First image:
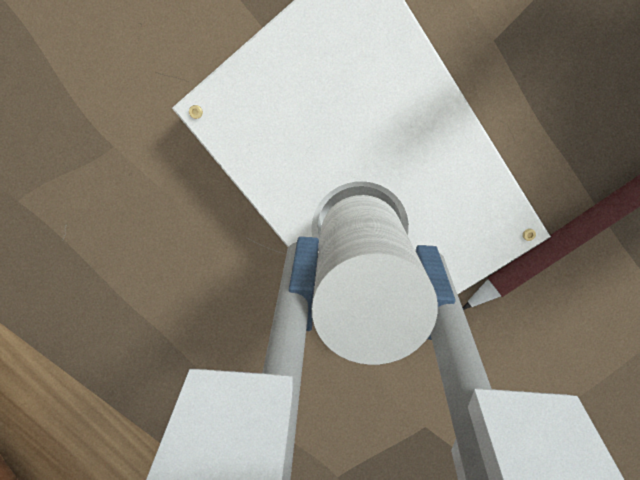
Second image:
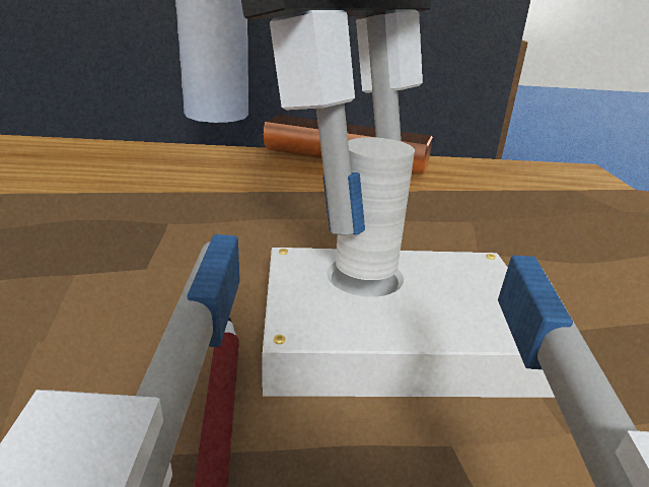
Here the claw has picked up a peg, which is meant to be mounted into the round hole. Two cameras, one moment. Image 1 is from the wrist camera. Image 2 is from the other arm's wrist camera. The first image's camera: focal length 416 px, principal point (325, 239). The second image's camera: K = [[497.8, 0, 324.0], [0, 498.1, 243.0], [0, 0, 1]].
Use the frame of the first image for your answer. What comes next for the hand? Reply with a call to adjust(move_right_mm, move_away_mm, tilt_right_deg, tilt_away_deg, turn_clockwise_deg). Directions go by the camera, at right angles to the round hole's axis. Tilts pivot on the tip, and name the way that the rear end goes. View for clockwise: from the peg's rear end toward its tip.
adjust(0.0, 0.0, 0, 0, 0)
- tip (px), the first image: (360, 234)
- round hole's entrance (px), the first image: (359, 229)
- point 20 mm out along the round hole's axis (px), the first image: (363, 250)
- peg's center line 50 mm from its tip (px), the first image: (374, 311)
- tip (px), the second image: (366, 263)
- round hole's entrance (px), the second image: (365, 275)
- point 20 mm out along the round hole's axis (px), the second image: (369, 233)
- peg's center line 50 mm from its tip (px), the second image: (379, 147)
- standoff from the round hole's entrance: 5.7 mm
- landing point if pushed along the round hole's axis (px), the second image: (365, 275)
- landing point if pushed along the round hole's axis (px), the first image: (359, 229)
